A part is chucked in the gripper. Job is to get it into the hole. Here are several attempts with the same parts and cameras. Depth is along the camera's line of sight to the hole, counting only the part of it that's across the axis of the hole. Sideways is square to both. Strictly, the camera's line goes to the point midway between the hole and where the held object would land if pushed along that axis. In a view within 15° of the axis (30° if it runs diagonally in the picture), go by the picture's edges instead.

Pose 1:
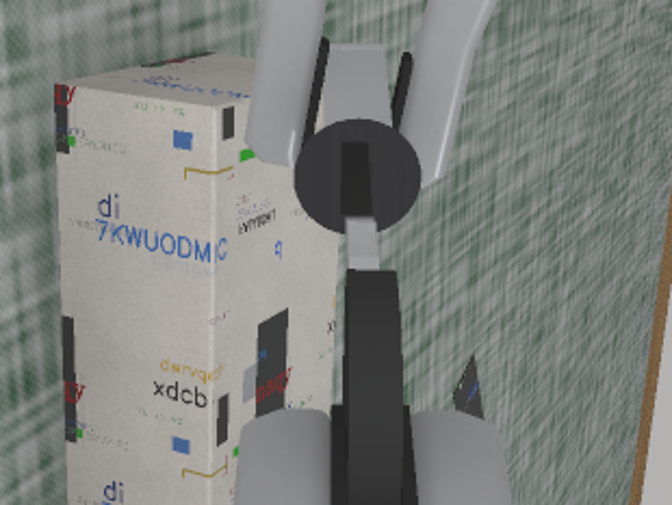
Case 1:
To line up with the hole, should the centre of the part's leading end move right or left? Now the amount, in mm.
0.0 mm
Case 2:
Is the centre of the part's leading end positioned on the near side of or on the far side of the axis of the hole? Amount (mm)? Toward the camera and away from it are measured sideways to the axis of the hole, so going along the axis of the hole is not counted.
0.0 mm
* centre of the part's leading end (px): (359, 228)
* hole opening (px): (357, 178)
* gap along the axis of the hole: 11.3 mm

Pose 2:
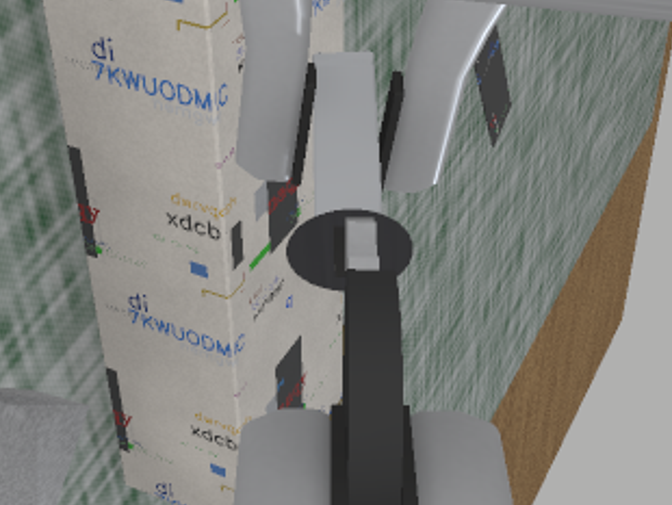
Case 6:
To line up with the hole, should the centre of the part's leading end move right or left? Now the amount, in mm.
left, 1.1 mm
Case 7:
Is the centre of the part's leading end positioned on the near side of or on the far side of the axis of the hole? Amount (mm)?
near side, 9.3 mm
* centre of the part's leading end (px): (359, 228)
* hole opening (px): (349, 251)
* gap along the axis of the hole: 4.7 mm

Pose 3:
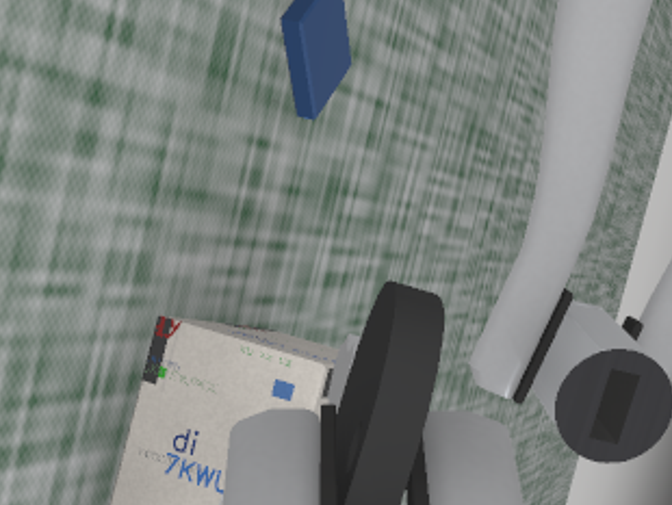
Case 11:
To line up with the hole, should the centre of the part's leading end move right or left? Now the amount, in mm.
right, 22.4 mm
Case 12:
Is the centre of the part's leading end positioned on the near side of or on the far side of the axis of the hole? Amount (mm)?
near side, 22.7 mm
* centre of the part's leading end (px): (349, 359)
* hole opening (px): (614, 406)
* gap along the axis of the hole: 8.6 mm

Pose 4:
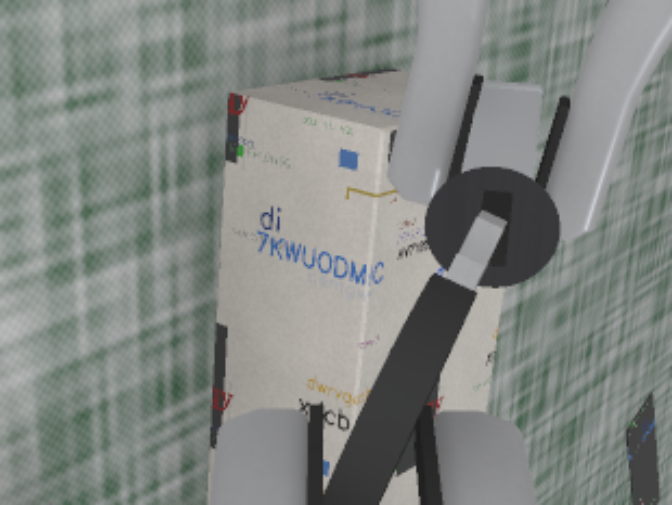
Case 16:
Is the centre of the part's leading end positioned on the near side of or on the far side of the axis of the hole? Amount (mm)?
near side, 2.4 mm
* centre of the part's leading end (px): (490, 225)
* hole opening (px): (491, 228)
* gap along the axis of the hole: 3.8 mm
